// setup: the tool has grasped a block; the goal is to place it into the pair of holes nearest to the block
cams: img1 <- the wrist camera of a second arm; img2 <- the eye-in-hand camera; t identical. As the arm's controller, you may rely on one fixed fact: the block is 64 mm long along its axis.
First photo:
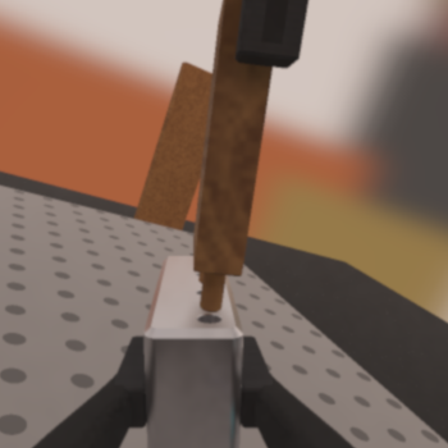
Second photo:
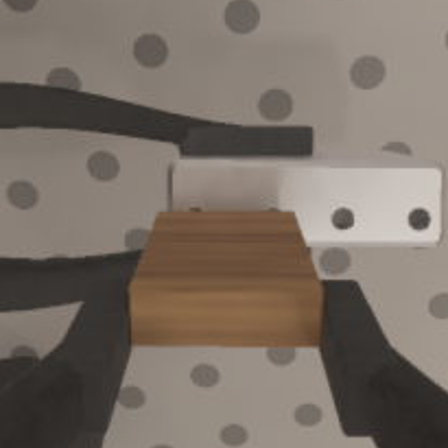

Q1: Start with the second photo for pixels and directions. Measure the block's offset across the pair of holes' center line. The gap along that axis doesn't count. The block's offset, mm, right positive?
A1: -1.9 mm
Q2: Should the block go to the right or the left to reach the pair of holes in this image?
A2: The right
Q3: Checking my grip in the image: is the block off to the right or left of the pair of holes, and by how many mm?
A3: Left, 1.9 mm
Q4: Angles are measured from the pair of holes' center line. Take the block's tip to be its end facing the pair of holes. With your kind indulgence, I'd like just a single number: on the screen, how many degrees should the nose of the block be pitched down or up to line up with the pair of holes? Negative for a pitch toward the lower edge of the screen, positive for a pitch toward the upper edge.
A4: -6.4°
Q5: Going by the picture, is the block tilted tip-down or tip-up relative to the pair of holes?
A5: tip-up
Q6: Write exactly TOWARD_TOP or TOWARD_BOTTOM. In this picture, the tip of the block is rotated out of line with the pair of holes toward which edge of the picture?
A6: TOWARD_TOP
